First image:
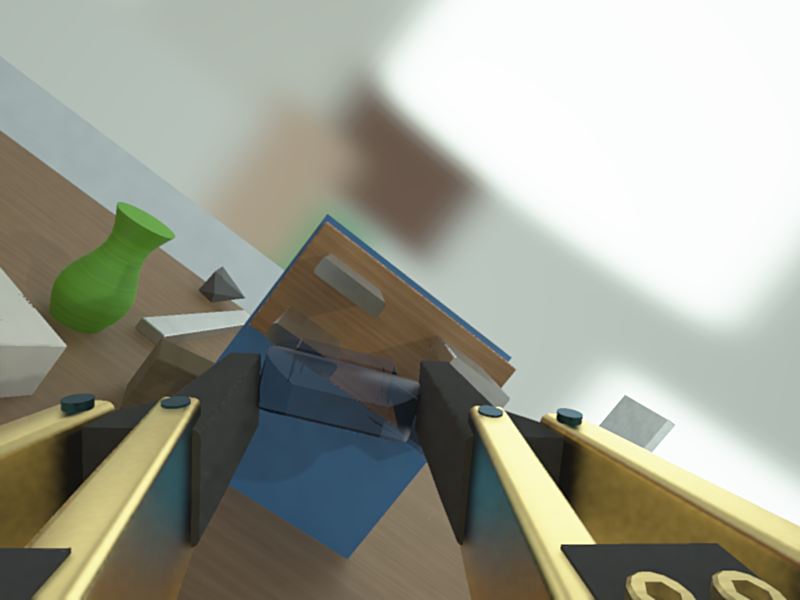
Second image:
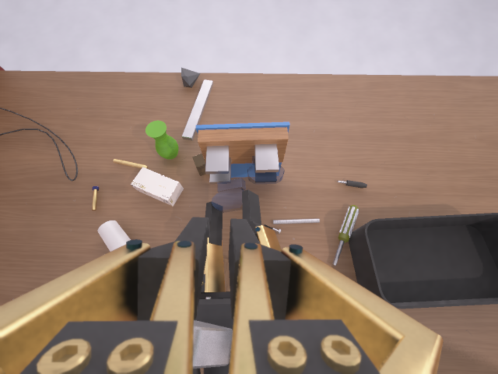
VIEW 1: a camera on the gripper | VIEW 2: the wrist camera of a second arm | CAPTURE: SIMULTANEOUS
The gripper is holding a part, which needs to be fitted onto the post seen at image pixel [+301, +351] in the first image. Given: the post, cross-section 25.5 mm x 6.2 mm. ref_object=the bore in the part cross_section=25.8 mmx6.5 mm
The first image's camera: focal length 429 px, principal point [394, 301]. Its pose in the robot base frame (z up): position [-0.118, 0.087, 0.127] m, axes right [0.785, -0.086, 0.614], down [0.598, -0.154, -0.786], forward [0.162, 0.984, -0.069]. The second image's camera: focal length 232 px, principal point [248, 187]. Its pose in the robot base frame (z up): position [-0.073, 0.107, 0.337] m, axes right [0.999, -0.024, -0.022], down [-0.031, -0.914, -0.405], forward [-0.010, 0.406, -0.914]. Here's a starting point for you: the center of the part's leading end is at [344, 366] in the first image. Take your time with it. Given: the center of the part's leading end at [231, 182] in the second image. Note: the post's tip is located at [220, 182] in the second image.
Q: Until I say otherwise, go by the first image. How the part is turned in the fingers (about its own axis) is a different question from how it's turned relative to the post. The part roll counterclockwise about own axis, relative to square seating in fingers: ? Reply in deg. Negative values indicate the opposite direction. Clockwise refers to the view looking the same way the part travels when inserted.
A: -11
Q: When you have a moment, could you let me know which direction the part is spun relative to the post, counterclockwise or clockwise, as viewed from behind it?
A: Counterclockwise
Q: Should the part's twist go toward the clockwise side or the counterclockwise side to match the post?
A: clockwise
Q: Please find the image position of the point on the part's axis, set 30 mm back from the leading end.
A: [338, 404]
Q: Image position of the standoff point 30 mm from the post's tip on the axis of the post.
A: [286, 382]
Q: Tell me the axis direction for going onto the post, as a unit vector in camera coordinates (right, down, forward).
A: [-0.09, -0.15, 0.98]
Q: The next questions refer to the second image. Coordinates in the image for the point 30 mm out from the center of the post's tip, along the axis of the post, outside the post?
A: [219, 206]
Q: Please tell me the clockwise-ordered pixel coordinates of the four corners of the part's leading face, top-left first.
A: [217, 182], [241, 177], [245, 181], [222, 186]
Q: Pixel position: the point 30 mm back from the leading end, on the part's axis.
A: [231, 206]
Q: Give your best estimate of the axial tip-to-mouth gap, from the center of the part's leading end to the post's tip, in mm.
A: 1.8 mm
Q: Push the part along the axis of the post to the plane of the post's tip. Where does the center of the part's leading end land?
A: [231, 180]
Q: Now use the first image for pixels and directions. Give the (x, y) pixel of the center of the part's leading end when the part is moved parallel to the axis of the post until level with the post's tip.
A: [344, 364]
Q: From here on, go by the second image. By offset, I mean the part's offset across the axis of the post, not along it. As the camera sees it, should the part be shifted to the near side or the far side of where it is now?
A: the far side
